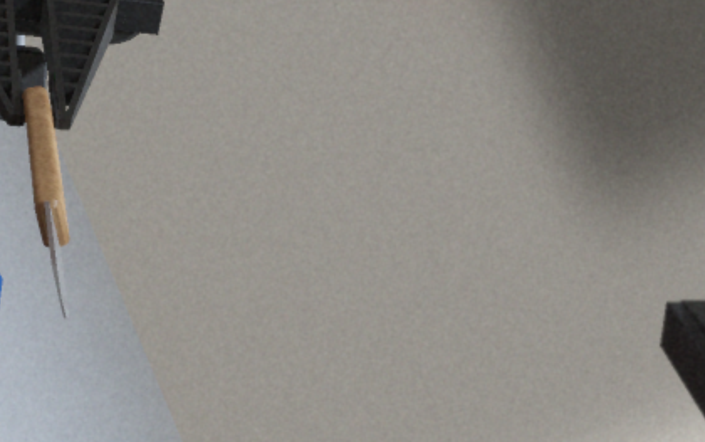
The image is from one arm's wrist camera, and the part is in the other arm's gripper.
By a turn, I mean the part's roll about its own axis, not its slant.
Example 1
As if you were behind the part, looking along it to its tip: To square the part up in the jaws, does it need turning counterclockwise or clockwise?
counterclockwise
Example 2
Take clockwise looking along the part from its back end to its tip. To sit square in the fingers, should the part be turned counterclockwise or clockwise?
counterclockwise
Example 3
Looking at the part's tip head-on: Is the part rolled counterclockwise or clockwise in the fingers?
counterclockwise
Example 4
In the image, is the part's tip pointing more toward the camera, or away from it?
toward
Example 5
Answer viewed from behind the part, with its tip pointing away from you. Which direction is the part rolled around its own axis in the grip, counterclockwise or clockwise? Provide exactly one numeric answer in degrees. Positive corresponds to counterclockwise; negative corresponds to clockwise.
-16.5
